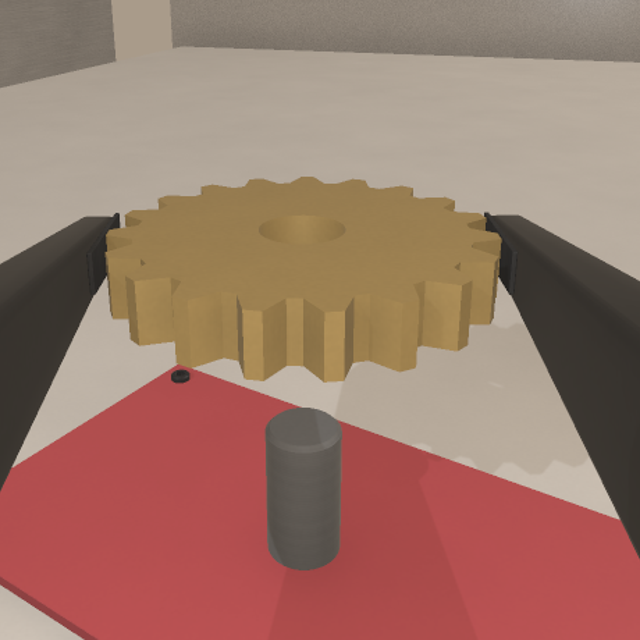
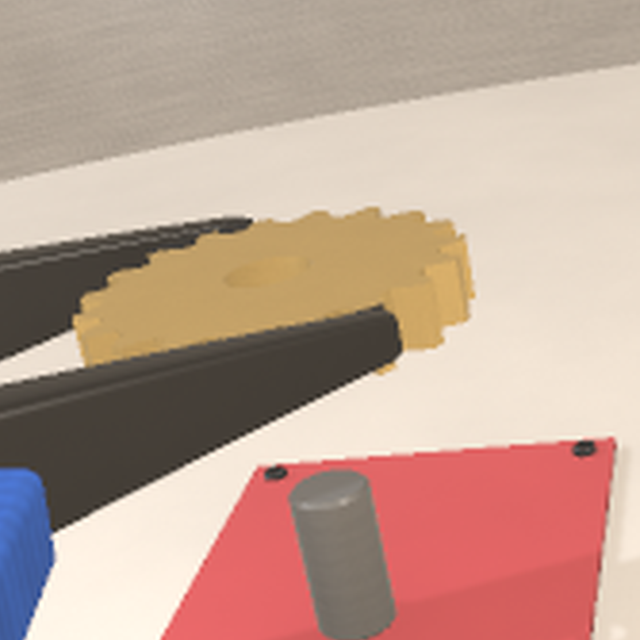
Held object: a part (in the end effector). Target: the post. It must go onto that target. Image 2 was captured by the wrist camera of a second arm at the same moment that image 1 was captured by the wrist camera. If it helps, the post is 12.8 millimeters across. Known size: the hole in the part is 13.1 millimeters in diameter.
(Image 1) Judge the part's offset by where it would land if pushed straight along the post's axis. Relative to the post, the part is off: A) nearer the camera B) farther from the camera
A
